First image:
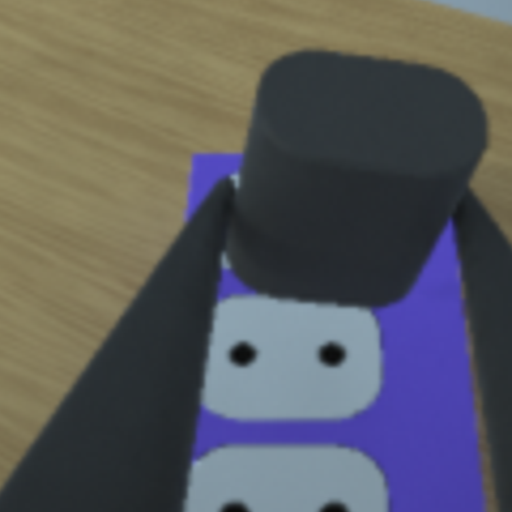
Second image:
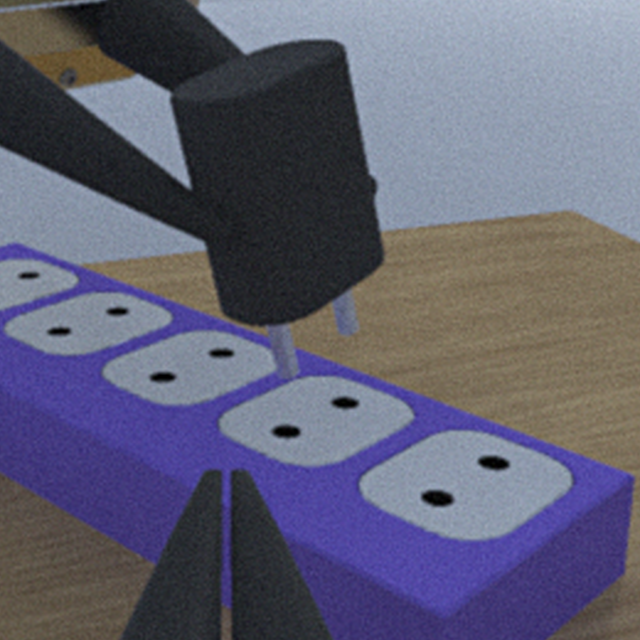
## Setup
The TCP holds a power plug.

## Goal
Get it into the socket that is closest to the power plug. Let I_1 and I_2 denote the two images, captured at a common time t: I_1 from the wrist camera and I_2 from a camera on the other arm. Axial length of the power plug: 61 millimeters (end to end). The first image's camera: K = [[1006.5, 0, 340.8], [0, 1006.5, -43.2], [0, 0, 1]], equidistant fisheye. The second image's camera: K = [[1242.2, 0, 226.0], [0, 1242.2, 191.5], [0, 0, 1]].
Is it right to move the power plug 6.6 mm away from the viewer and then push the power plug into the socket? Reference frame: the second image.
No. Swing the power plug's top 12° to the right and 4° away from the viewer, pivoting on its tip. Then make that move, and guide it straight in.
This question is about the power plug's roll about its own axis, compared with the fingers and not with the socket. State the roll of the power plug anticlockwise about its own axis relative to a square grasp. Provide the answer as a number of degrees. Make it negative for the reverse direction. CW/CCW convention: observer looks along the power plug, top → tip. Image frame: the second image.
-1
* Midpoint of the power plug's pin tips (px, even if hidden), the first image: (308, 291)
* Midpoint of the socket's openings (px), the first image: (287, 354)
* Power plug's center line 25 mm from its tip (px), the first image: (332, 227)
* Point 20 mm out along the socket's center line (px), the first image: (283, 302)
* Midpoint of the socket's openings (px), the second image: (316, 416)
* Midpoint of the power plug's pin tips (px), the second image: (319, 352)
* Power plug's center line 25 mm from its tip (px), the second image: (295, 241)
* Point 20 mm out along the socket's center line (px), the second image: (318, 329)
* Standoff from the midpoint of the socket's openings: 17.7 mm
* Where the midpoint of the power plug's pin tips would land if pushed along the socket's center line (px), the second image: (317, 431)
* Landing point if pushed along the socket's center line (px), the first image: (310, 337)
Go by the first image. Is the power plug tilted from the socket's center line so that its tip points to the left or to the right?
Left
